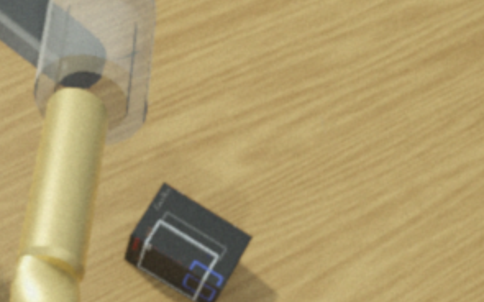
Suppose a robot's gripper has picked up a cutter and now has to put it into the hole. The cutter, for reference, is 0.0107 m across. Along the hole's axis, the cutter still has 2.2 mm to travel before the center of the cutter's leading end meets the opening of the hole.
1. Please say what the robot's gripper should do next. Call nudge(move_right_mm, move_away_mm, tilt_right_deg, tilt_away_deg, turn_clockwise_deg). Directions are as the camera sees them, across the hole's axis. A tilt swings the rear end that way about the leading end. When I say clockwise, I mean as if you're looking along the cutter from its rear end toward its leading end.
nudge(1.9, -0.1, 1, 1, 0)
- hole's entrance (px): (91, 102)
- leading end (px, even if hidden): (79, 109)
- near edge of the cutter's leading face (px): (81, 90)
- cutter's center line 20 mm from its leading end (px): (64, 193)
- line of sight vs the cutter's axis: 42°
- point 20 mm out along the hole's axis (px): (79, 187)
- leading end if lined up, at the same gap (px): (89, 111)
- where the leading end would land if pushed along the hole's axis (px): (80, 100)
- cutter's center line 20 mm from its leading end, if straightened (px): (66, 195)
